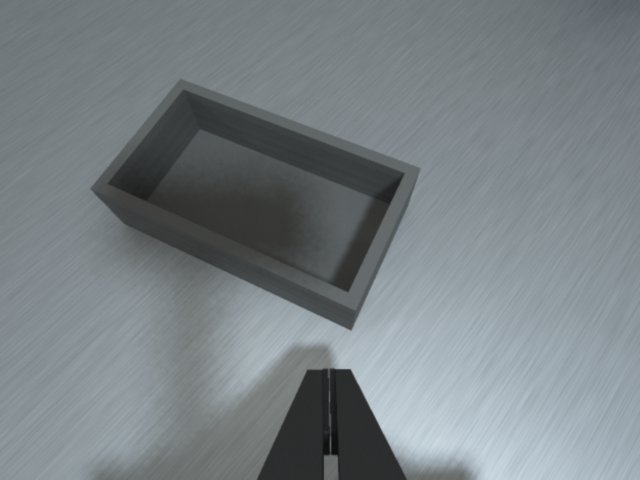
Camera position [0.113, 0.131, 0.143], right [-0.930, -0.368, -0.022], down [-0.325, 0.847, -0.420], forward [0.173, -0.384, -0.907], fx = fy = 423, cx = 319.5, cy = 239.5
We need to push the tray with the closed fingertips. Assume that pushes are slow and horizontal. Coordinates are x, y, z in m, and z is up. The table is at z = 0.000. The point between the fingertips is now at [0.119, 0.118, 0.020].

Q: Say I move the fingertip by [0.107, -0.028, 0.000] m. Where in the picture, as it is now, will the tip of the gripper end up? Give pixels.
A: [69, 182]

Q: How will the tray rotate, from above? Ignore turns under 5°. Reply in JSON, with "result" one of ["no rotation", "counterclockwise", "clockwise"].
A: {"result": "no rotation"}
